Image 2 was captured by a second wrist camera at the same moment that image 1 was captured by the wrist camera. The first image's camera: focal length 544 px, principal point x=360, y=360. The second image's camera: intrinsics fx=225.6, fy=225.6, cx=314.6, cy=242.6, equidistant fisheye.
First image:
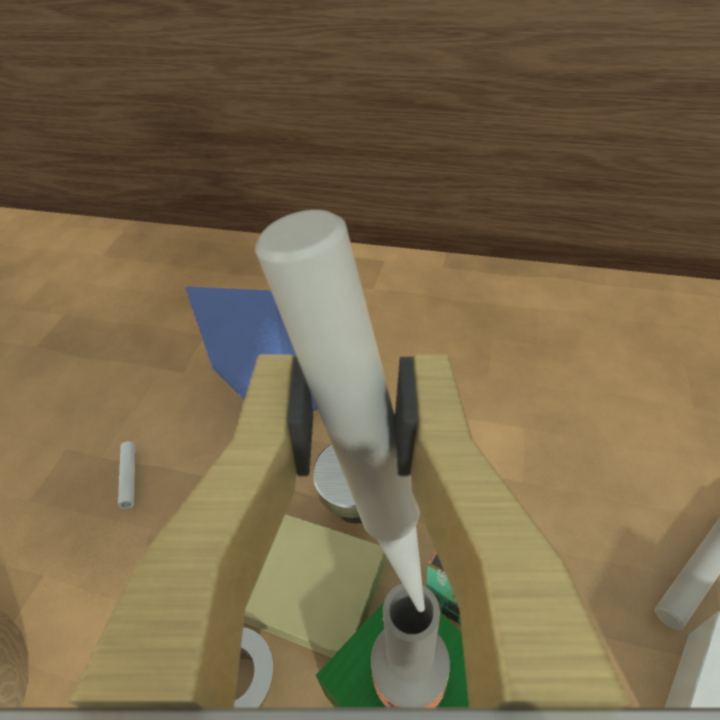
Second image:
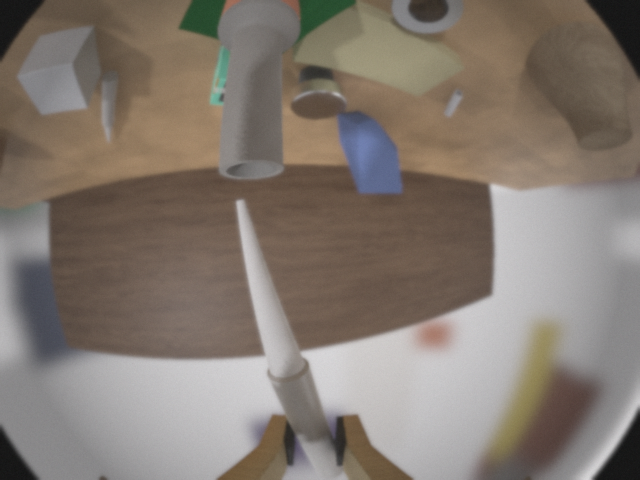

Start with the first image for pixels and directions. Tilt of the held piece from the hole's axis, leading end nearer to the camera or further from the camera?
nearer
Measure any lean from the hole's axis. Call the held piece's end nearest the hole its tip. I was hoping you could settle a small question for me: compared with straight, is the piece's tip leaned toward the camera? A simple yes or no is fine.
Yes
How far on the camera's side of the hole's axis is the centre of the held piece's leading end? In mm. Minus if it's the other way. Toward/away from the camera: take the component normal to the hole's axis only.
1.6
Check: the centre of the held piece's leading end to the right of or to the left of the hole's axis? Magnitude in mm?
2.8 mm right
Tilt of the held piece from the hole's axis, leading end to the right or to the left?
right
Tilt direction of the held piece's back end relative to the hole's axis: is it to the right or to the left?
left
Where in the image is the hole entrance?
x=411, y=610
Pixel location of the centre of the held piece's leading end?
x=420, y=607
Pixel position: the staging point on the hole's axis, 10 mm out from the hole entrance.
x=411, y=599
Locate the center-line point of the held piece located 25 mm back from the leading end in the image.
x=407, y=568
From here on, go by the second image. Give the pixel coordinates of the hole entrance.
x=251, y=170
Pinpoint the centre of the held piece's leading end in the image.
x=240, y=200
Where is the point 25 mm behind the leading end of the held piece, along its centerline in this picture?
x=262, y=291
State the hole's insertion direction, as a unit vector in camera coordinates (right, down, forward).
[-0.06, -1.00, -0.04]
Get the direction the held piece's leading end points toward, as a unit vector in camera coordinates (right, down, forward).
[-0.21, -0.97, -0.13]
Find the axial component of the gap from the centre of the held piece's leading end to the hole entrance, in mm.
8.4
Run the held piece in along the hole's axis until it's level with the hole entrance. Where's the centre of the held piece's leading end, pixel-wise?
x=240, y=170
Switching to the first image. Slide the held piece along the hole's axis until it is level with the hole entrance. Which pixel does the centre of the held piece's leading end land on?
x=420, y=617
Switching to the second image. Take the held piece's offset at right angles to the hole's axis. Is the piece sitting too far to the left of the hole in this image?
Yes
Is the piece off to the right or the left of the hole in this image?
The left
